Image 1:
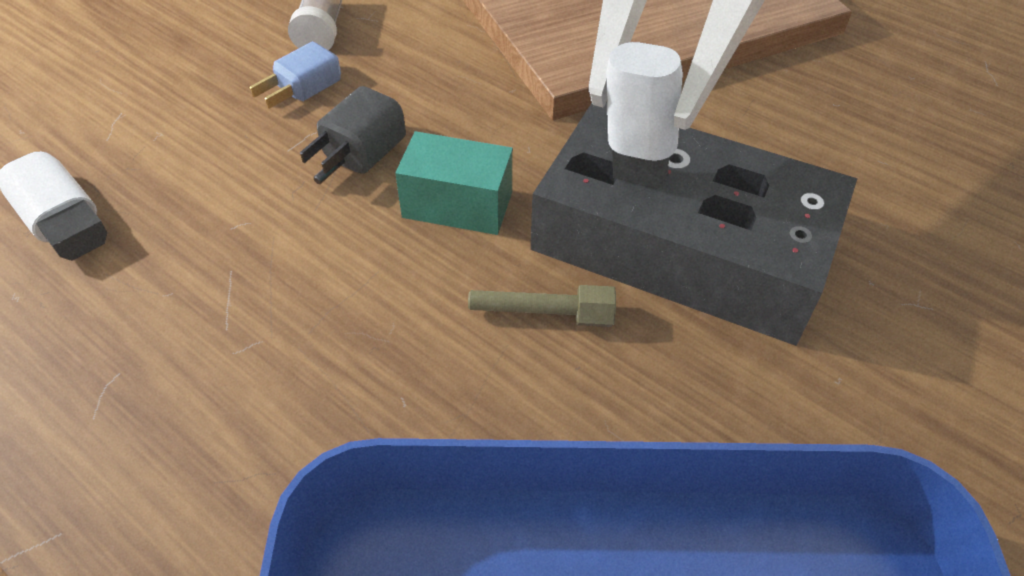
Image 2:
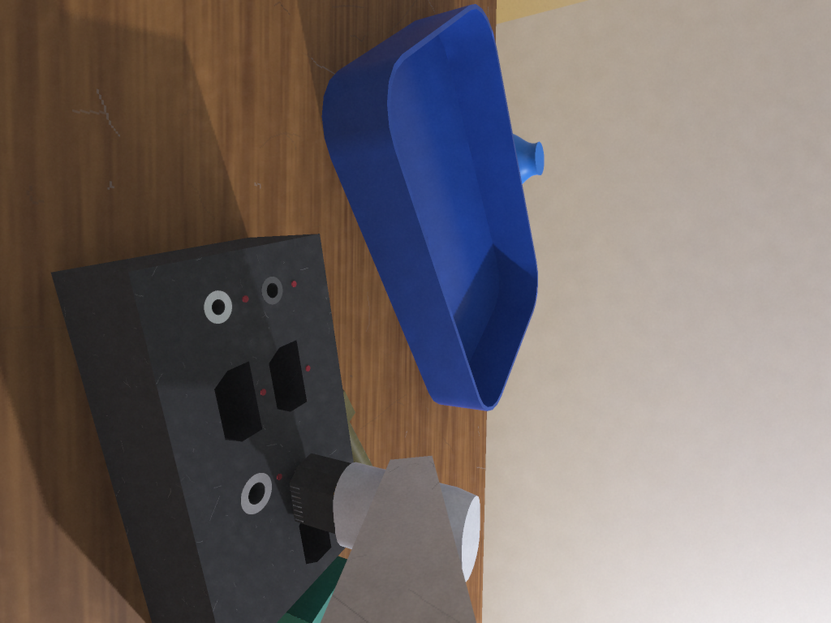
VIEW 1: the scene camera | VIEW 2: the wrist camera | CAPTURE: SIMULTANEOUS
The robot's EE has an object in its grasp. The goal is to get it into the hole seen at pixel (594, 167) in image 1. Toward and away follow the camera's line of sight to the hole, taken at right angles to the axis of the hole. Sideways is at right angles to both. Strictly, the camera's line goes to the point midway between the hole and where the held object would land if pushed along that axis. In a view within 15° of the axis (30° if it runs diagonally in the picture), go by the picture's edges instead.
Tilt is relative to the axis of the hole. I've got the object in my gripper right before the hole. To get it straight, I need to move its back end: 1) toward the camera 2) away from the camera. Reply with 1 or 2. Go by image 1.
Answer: 2
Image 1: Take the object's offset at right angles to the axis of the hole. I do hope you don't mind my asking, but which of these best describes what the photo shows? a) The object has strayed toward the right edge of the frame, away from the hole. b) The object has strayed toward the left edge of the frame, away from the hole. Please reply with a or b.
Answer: a
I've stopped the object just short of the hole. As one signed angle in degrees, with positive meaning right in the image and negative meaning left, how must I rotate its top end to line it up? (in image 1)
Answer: 6°
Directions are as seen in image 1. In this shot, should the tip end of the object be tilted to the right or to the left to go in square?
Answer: It should be tilted to the left.
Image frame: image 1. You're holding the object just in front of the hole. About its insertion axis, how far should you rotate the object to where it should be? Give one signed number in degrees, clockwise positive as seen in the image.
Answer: +2°
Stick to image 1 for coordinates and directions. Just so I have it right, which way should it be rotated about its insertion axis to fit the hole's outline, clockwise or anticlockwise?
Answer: Clockwise
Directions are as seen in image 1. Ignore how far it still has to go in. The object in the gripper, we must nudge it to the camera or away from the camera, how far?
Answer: Away from the camera, 1.7 mm.
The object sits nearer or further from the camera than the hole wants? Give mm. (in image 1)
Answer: Nearer, 1.7 mm.
